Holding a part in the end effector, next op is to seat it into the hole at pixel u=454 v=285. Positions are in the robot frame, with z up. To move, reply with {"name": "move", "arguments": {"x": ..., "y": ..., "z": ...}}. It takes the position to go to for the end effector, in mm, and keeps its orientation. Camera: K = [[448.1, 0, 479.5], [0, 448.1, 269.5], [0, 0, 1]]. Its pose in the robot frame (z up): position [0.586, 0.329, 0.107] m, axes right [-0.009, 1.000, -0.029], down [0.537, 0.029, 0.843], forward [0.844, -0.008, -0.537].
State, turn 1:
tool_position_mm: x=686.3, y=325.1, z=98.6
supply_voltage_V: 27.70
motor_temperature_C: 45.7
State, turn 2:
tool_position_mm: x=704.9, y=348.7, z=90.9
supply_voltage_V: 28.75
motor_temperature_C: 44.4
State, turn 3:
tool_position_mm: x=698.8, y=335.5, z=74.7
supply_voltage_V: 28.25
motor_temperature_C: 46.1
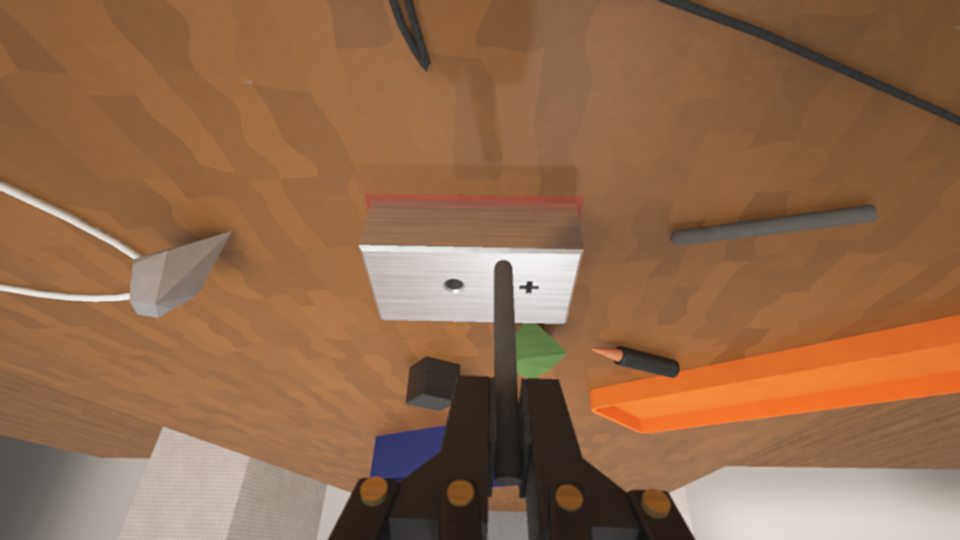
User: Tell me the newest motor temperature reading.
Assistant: 46.1 C
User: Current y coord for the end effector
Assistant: 335.5 mm
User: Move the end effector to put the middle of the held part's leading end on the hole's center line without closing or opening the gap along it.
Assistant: {"name": "move", "arguments": {"x": 715.8, "y": 319.2, "z": 77.3}}
